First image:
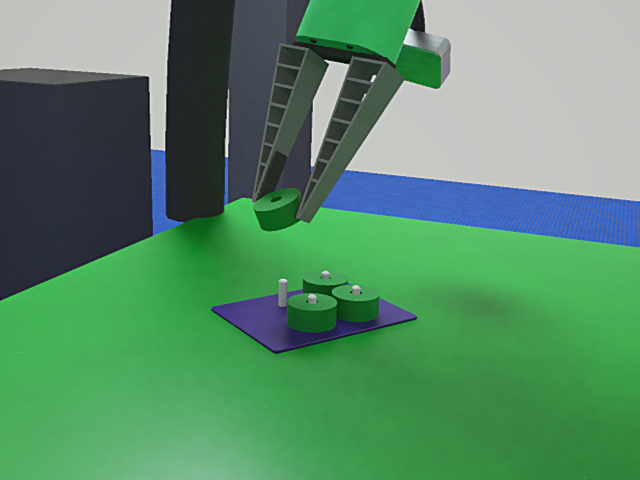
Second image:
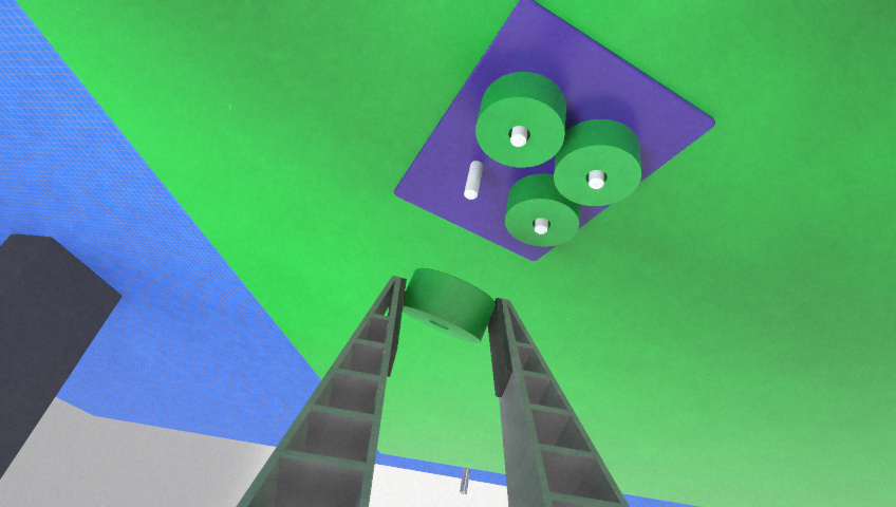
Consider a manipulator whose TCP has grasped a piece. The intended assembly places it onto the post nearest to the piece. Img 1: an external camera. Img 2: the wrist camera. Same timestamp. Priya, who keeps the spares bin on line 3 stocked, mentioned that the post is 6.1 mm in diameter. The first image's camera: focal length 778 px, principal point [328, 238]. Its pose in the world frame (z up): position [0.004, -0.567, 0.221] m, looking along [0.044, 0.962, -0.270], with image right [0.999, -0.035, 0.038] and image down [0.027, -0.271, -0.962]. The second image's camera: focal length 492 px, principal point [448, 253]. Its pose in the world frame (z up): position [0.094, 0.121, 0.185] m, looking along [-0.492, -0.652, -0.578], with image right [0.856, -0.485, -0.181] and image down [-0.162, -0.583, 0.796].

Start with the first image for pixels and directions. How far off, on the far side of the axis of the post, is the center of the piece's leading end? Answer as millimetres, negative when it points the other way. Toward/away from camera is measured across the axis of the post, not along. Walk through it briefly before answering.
The first image: leading end at [283, 219], post at [283, 279]
The second image: leading end at [455, 287], post at [470, 196]
Let g be the gap along the axis, d the offset away from the first image's camera, and s the offset to the right in the first image
s ≈ -0.7 mm
In the first image it looks 43.7 mm out along the axis: 0.95 g + 0.32 d = 43.7
In the second image it looks 37.3 mm out along the axis: 0.74 g - 0.54 d - 0.4 s = 37.3
Solving: g = 47.3 mm, d = -3.8 mm
=> -3.8
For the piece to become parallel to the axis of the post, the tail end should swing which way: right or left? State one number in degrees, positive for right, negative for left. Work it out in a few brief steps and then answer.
Leading end at [283, 219]
10 mm back along its center line: [279, 207]
If it were straight, that would be at [283, 206]
The difference has a component of 4.8 px left
At about 1.39 px/mm, that's 4.8 / 1.39 = 3.5 mm
Its tail end leans asin(3.5 / 10) = 20° that way, so its leading end points right
=> 20
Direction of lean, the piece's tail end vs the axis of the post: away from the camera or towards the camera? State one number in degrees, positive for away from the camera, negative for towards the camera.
-9
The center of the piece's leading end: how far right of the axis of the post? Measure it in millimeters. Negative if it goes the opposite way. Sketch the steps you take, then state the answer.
Leading end at [283, 219], post at [283, 279]
Gap along the axis ≈ 47.4 mm
Pushed straight on, it lands at [282, 281]
Its miss has a component of 0.9 px left
Scale that way ≈ 1.35 px/mm
Offset = 0.9 / 1.35 = 0.7 mm
=> -0.7
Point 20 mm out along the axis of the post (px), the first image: [283, 254]
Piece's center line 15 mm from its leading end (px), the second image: [440, 321]
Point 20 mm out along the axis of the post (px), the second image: [463, 230]
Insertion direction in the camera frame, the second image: [0.18, -0.80, 0.58]
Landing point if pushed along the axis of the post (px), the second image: [472, 201]
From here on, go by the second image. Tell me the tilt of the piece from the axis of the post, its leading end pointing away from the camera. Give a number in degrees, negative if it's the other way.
-19
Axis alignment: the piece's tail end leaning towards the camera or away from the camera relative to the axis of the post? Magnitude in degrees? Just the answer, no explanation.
Away, 19°
